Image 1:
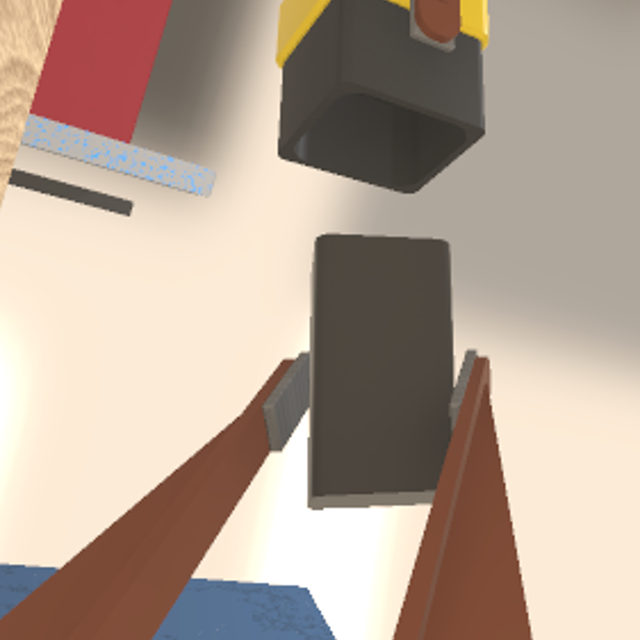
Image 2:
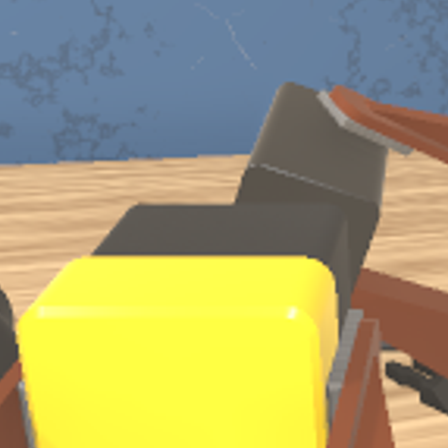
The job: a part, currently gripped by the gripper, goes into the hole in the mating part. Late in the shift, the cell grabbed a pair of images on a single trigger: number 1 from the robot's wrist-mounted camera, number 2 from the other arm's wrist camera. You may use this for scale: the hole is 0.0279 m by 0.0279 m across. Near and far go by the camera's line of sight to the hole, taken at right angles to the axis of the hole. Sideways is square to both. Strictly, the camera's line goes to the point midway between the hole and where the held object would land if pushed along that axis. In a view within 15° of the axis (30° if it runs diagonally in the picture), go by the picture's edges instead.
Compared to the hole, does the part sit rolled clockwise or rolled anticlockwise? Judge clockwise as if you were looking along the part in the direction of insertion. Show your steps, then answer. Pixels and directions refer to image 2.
Across its tip, its midline runs from (227, 222) to (363, 265)
Matched to the hole, that would run from (225, 245) to (366, 242)
So it's rolled about 21° anticlockwise
=> anticlockwise
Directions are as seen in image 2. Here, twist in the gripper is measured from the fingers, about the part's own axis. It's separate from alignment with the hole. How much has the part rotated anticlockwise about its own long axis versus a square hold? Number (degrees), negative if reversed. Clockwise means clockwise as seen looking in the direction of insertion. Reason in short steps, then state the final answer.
Across its tip, its midline runs from (227, 222) to (363, 265)
Square in the fingers, that would run from (238, 202) to (351, 283)
So it's rolled about 20° clockwise
=> -20
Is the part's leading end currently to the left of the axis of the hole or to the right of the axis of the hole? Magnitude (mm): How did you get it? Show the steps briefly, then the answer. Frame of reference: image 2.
Tip at (296, 244), hole at (243, 305)
Gap along the axis ≈ 27.1 mm
Pushed straight in, it lands at (265, 315)
Its miss has a component of 23.4 px to the right
Scale that way ≈ 6.91 px/mm
Offset = 23.4 / 6.91 = 3.4 mm
=> 3.4 mm right
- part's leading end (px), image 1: (378, 259)
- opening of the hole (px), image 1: (380, 144)
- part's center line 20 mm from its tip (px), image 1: (379, 363)
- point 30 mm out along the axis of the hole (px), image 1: (378, 280)
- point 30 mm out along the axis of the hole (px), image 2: (280, 228)
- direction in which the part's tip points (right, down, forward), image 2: [0.05, 0.41, -0.91]
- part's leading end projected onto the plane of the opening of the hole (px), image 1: (380, 134)
